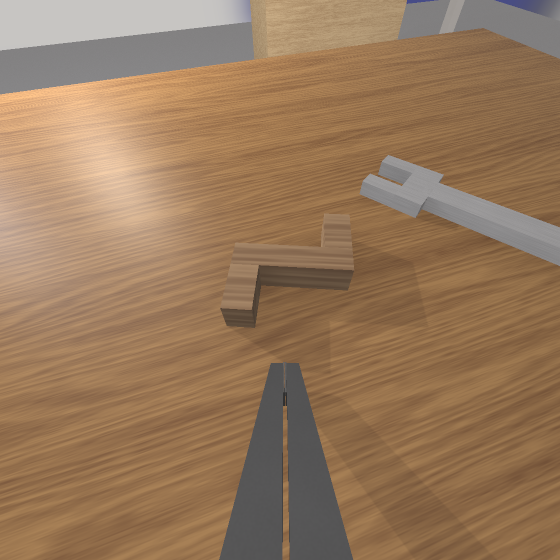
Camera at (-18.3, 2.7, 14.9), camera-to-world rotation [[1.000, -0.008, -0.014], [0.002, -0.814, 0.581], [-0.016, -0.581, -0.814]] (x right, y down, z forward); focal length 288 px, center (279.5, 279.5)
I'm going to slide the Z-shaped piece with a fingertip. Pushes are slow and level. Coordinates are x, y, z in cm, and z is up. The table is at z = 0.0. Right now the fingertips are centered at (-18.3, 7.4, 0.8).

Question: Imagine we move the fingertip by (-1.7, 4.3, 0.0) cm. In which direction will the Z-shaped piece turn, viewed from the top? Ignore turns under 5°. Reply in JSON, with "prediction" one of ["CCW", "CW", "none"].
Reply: {"prediction": "CW"}

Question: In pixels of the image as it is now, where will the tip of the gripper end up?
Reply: (254, 294)

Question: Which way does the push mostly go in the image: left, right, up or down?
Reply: up

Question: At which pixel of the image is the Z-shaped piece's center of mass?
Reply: (292, 266)

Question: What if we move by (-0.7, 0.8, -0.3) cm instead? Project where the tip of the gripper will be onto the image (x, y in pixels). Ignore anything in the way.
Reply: (270, 353)
